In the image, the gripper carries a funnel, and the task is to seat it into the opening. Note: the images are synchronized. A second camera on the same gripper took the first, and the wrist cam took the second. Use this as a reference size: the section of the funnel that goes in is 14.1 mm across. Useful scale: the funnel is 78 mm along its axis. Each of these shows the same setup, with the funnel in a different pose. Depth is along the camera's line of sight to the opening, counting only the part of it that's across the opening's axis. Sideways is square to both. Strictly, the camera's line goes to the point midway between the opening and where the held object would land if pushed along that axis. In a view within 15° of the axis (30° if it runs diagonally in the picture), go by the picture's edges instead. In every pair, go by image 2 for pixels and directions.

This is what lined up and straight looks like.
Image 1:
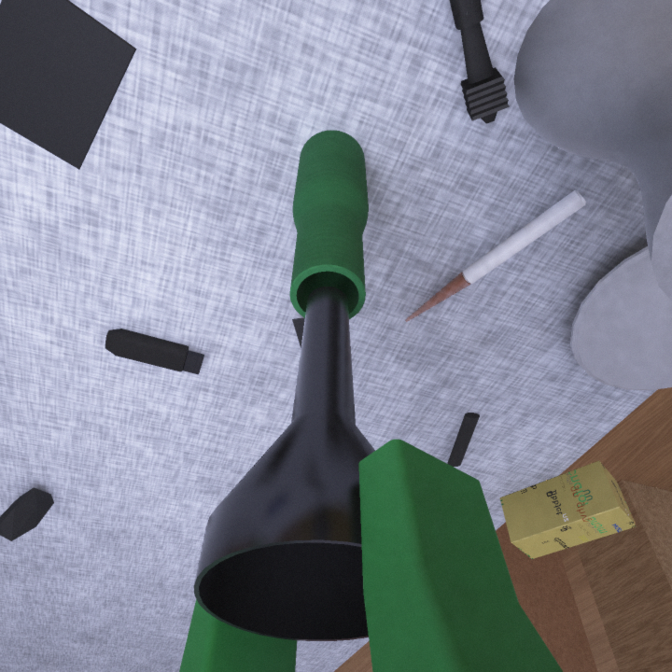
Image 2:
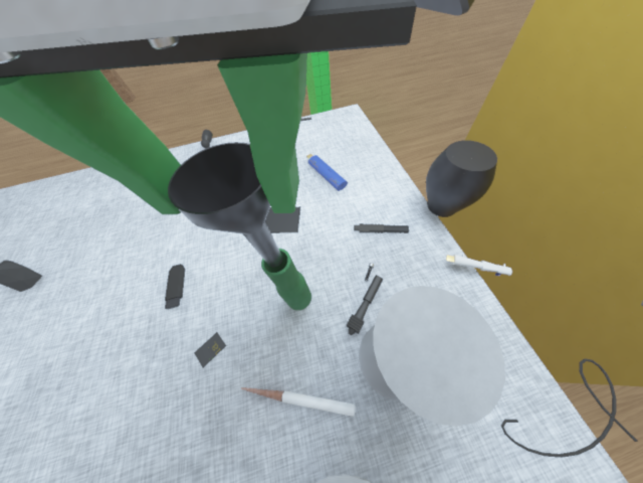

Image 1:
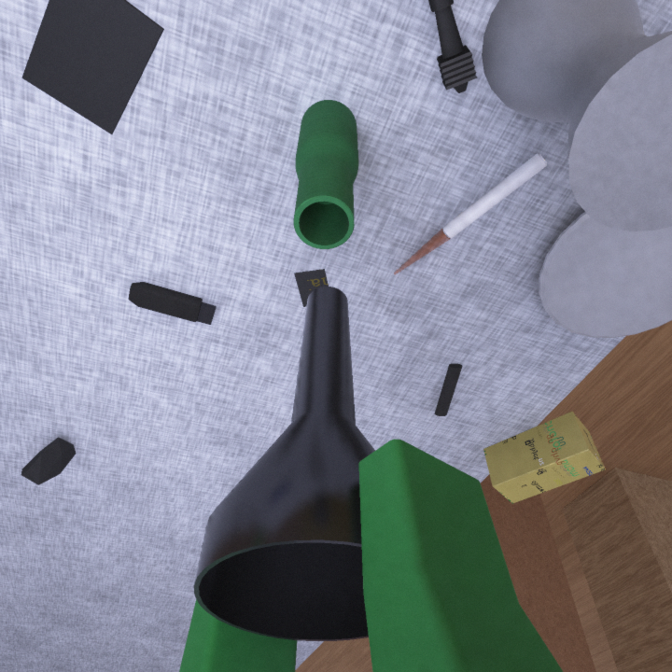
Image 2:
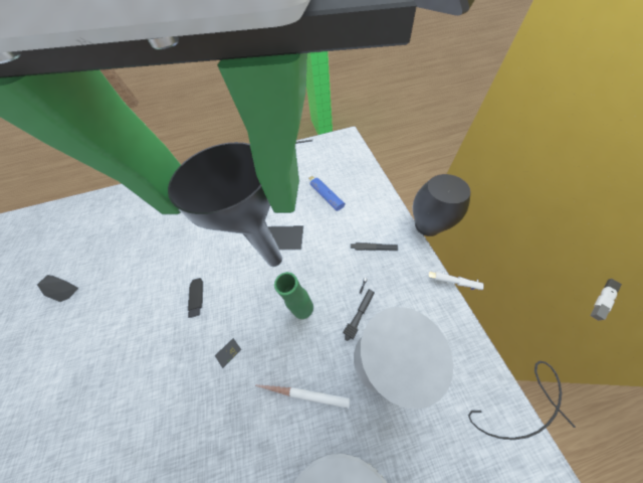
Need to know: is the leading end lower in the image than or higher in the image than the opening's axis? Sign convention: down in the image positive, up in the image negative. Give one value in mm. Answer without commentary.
0
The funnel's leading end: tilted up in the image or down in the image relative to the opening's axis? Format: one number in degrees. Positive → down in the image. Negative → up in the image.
0
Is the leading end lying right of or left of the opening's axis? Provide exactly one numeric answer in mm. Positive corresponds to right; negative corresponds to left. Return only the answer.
4
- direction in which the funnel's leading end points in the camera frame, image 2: [0.08, 0.53, 0.84]

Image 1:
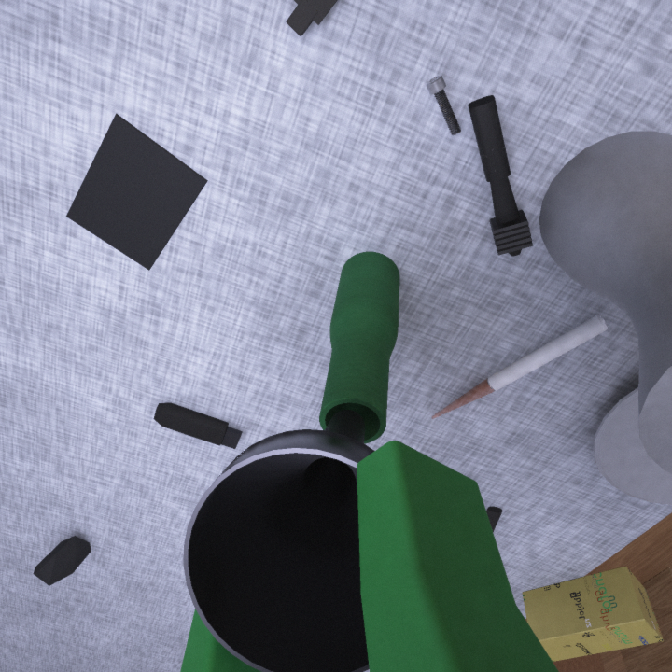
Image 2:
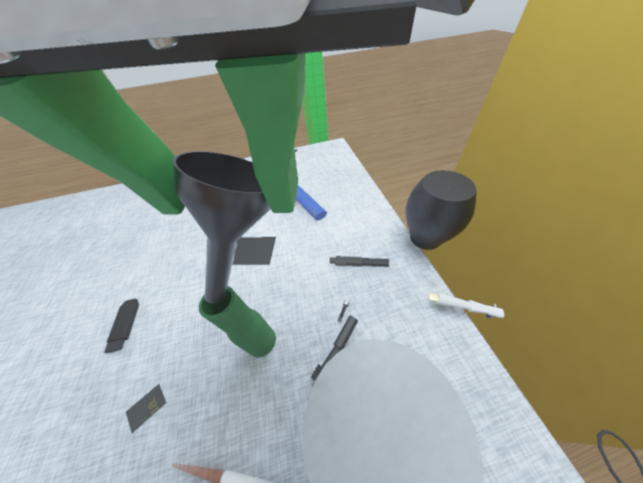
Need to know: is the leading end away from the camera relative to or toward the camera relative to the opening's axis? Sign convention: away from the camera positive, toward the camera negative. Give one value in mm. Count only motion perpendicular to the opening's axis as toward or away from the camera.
1
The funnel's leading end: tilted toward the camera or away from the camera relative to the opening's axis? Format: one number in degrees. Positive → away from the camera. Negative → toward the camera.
9
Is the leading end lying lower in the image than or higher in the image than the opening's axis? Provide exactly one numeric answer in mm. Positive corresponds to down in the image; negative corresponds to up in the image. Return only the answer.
-1
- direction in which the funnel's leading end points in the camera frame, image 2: [-0.34, 0.81, 0.49]
